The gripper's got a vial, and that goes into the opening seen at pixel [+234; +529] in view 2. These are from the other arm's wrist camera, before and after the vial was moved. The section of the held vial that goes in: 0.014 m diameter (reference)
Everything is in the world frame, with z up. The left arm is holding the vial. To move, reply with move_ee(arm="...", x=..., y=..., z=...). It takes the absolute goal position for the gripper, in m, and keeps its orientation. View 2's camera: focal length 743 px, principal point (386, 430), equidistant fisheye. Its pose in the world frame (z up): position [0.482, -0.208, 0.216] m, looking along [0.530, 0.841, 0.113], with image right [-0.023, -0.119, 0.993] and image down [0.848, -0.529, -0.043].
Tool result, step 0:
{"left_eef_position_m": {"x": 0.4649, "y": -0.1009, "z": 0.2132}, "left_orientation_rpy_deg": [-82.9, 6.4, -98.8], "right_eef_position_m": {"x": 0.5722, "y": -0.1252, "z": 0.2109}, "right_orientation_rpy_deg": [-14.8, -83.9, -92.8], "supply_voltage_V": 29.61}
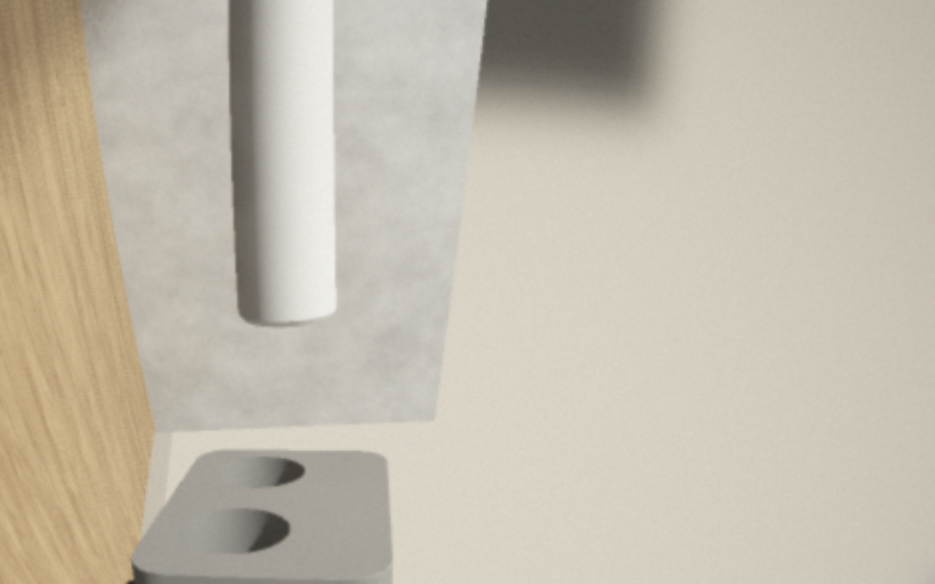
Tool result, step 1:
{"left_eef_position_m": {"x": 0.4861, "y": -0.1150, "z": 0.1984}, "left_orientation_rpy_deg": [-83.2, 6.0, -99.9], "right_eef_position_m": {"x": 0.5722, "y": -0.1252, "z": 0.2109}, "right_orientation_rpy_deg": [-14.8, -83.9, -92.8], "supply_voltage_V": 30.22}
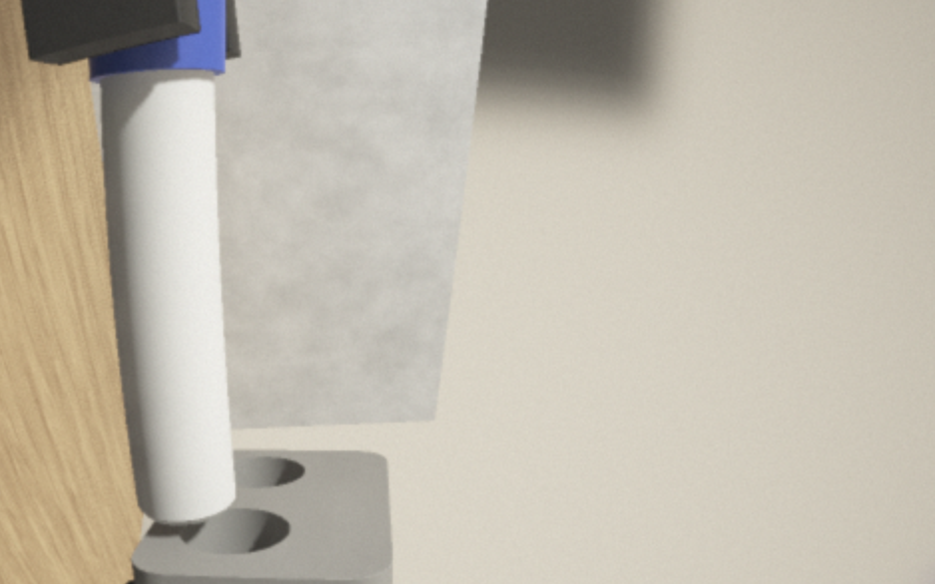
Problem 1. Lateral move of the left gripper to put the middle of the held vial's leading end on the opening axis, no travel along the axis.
move_ee(arm="left", x=0.4856, y=-0.1175, z=0.2052)
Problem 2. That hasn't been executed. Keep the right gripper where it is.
move_ee(arm="right", x=0.5722, y=-0.1252, z=0.2109)
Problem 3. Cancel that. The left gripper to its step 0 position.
move_ee(arm="left", x=0.4649, y=-0.1009, z=0.2132)
